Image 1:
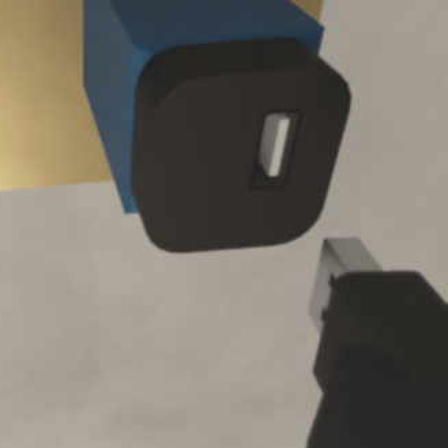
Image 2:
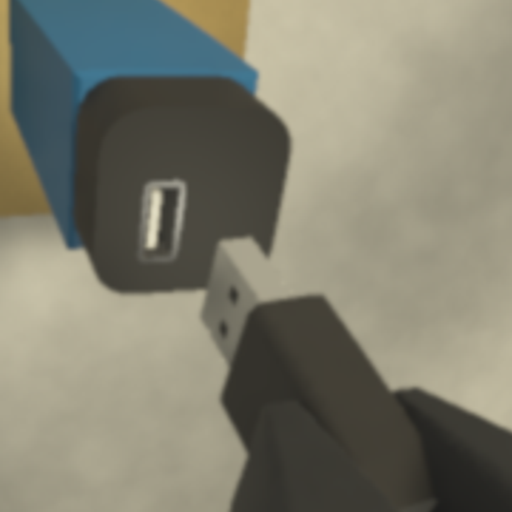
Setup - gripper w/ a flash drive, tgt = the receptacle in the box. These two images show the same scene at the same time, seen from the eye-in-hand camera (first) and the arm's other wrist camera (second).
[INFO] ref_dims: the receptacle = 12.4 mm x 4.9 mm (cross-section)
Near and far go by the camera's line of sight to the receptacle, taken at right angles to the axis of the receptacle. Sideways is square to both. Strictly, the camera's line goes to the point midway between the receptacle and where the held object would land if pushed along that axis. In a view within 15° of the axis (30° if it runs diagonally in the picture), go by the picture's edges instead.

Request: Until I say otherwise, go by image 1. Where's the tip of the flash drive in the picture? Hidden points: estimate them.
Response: (331, 276)

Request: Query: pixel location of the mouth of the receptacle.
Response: (274, 151)

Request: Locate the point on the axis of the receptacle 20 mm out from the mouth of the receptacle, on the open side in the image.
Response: (325, 218)

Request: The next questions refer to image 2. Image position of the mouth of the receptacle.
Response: (161, 222)

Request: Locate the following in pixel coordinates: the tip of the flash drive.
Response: (224, 277)

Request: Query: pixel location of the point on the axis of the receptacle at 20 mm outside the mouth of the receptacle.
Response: (206, 299)

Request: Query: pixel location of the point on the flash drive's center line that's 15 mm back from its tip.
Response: (282, 368)

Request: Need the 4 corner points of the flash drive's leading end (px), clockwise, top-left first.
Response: (218, 239), (251, 236), (229, 312), (198, 317)

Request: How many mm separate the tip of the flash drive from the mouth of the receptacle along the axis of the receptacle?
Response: 25 mm

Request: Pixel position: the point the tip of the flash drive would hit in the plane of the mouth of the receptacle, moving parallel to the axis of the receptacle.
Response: (162, 184)

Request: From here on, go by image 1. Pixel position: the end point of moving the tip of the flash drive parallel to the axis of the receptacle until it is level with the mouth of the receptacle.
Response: (270, 186)

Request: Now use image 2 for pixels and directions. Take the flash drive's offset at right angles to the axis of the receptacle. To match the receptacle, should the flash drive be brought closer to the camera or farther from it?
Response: Farther

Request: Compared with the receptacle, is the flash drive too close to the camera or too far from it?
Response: Too close

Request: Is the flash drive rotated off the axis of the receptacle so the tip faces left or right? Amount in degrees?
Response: 1 deg left

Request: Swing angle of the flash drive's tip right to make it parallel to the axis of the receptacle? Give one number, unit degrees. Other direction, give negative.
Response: 1

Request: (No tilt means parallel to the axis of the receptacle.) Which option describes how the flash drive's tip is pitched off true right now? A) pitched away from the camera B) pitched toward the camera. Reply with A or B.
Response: B

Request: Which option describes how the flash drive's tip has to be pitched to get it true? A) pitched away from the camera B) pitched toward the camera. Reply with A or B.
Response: A

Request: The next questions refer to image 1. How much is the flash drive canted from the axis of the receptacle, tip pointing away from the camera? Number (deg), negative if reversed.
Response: 9

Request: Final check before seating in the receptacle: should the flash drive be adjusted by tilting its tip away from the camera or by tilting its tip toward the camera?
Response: It should be adjusted by tilting its tip 9° toward the camera.
